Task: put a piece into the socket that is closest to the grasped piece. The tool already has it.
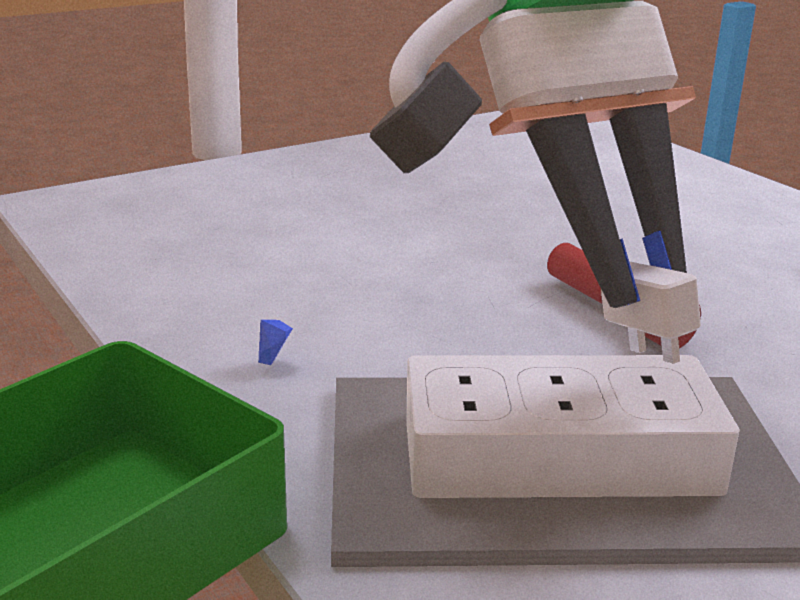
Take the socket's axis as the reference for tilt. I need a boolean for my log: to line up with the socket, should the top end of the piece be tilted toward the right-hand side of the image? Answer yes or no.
yes
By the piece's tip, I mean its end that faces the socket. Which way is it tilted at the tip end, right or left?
right
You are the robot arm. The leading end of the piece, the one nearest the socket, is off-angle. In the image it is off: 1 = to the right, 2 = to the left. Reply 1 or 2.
1
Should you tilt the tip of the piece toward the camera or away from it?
away
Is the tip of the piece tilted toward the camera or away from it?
toward
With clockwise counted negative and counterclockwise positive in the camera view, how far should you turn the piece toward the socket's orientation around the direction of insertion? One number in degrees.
-27°
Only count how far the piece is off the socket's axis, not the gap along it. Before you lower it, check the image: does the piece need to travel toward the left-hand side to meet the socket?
No
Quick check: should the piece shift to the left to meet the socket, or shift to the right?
It should shift to the right.
